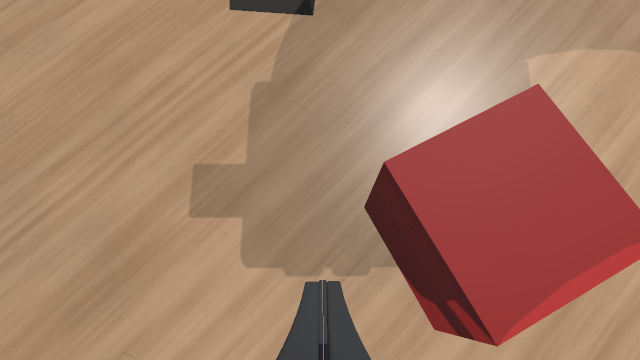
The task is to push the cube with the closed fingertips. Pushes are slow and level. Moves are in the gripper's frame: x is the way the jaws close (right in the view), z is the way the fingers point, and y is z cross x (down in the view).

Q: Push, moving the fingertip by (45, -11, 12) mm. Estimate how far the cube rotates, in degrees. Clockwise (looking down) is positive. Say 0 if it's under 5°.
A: 0

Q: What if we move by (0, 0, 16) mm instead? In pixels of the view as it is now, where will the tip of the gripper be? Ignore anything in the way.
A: (322, 264)
